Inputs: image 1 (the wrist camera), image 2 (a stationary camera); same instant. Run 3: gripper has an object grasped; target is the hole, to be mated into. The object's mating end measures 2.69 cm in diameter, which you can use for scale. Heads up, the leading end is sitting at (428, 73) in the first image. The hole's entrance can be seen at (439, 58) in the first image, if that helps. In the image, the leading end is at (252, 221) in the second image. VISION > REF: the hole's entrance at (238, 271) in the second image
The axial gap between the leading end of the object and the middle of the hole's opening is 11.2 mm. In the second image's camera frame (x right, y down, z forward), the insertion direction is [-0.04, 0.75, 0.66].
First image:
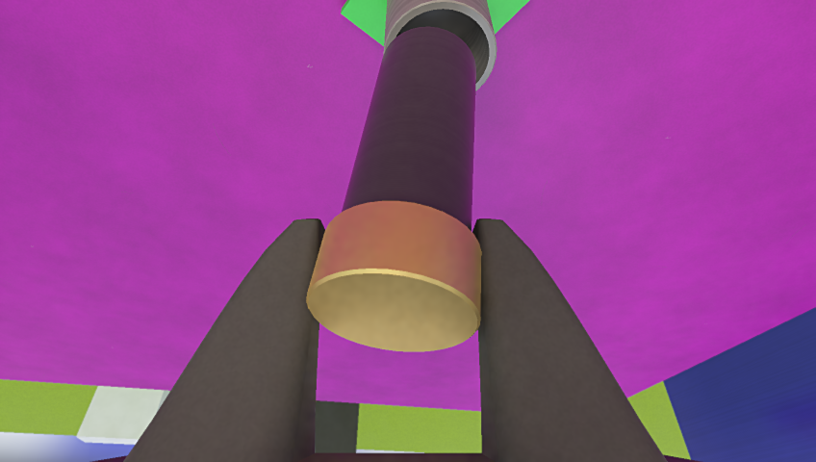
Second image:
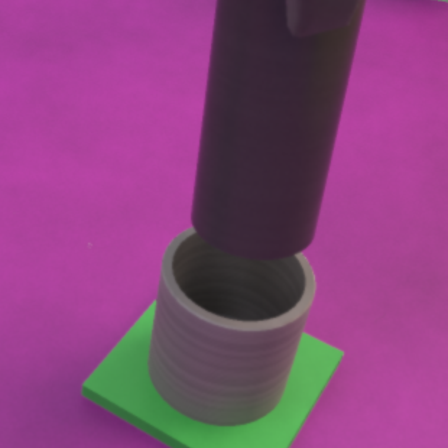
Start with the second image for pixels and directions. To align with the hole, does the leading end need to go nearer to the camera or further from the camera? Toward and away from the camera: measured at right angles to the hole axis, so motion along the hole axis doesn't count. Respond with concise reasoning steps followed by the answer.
The second image: leading end at (252, 221), hole at (238, 271)
The first image: leading end at (428, 73), hole at (439, 58)
Let g be the gap along the axis, d the offset away from the second image's camera, and s the offset to the right in the second image
s ≈ 0.6 mm
In the second image it looks 11.2 mm out along the axis: 0.72 g + 0.69 d = 11.2
In the first image it looks 3.5 mm out along the axis: 0.52 g - 0.42 d - 0.75 s = 3.5
Solving: g = 11.2 mm, d = 4.5 mm
Answer: nearer
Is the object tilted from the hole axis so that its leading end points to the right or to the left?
right
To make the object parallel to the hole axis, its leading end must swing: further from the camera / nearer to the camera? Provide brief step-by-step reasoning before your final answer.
If it were straight, the object would be seen about 49° from end-on
It's seen about 55° from end-on
Its rear end leans 55 - 49 = 6° further from the camera, so its leading end points nearer to the camera
Answer: further
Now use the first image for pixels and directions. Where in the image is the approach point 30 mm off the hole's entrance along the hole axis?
(444, 122)
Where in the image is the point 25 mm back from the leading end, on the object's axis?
(419, 131)
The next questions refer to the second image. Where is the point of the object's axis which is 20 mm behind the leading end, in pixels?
(265, 142)
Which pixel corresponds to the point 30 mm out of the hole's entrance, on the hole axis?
(262, 165)
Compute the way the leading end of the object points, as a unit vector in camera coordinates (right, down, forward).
[-0.03, 0.82, 0.57]
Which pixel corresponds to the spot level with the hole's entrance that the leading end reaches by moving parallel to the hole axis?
(244, 258)
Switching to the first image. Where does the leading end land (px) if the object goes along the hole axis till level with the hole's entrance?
(427, 51)
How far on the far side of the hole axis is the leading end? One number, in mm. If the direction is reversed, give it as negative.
-2.6
